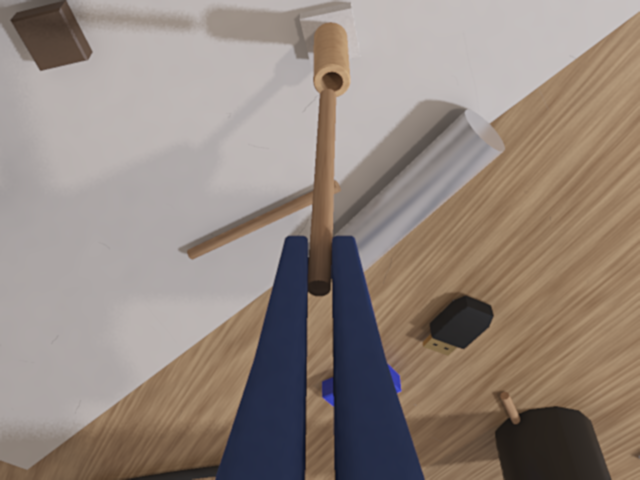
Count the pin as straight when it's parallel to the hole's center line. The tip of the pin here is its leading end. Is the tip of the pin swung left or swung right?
It's swung right.

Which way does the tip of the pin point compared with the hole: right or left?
Right

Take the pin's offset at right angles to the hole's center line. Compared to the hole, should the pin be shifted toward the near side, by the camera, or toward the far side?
Toward the near side, 0.6 mm.

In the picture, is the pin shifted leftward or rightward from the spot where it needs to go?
It's shifted leftward.

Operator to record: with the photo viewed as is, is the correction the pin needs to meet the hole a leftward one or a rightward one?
Rightward

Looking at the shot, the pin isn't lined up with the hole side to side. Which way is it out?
Left
